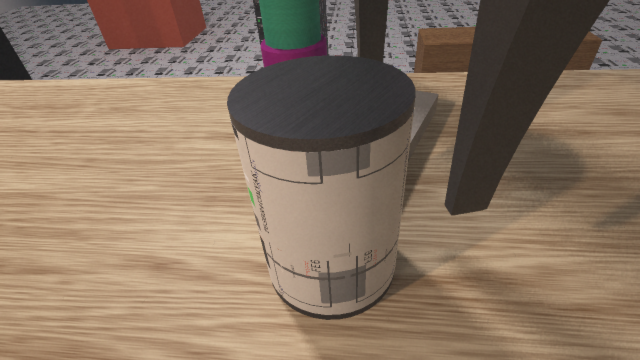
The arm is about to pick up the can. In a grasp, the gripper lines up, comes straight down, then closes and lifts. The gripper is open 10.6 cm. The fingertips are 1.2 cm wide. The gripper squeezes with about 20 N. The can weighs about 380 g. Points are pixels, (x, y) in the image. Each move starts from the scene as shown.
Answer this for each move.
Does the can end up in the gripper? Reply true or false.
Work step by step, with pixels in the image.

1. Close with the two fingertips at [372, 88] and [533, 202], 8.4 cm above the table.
Way in: clear.
Between the pads: nothing. They close 0.4 cm to the side of it.
Answer: false

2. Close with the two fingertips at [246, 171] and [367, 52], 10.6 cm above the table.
Way in: clear.
The fingers overlap it by 0.4 cm from their tips.
Width at the pads: 7.3 cm
Once gripped, the pads press on it head-on.
Weight: about 380 g
Center of mass: [327, 192], 0.2 cm horizontally from the middle of where it's gripped
The pads can hold that.
Answer: true

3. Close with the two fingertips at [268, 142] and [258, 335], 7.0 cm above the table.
Way in: a finger hits the can at [264, 68].
Answer: false

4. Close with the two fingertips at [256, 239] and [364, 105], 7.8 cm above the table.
Way in: clear.
The fingers overlap it by 3.2 cm from their tips.
Width at the pads: 7.3 cm
Once gripped, the pads press on it head-on.
Weight: about 380 g
Center of mass: [327, 192], 0.1 cm horizontally from the middle of where it's gripped
The pads can hold that.
Answer: true

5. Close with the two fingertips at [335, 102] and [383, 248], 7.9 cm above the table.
Way in: clear.
The fingers overlap it by 3.1 cm from their tips.
Width at the pads: 7.2 cm
Once gripped, the pads press on it about 10° from head-on.
Weight: about 380 g
Center of mass: [327, 192], 1.2 cm horizontally from the middle of where it's gripped
The pads can hold that.
Answer: true

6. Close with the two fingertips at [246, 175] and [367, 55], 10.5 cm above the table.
Way in: clear.
The fingers overlap it by 0.5 cm from their tips.
Width at the pads: 7.3 cm
Once gripped, the pads press on it head-on.
Weight: about 380 g
Center of mass: [327, 192], 0.1 cm horizontally from the middle of where it's gripped
The pads can hold that.
Answer: true
